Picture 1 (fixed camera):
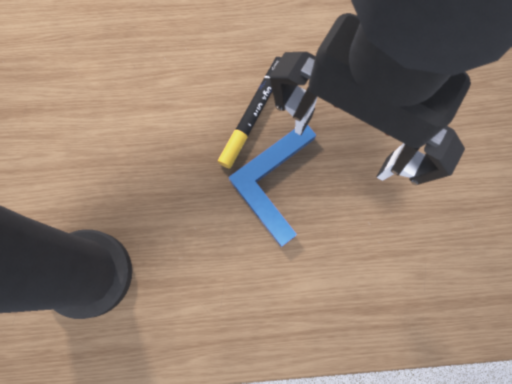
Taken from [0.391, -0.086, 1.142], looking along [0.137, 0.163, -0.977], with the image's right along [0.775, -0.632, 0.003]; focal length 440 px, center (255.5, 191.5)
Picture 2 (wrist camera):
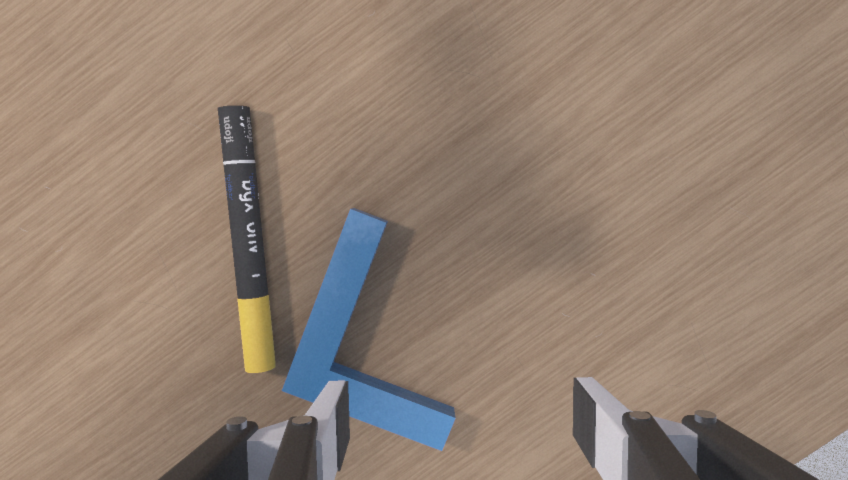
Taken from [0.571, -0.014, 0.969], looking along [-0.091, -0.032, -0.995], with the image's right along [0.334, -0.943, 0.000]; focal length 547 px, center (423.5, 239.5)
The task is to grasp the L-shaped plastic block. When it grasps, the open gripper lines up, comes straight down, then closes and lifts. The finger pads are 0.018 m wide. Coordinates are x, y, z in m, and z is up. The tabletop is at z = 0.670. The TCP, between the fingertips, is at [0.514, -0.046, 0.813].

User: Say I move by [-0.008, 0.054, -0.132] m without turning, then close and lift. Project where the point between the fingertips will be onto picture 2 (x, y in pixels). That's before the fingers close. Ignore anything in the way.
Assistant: [343, 289]

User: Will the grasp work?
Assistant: Yes.

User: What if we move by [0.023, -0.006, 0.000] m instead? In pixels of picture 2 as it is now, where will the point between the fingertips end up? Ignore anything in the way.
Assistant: [505, 341]
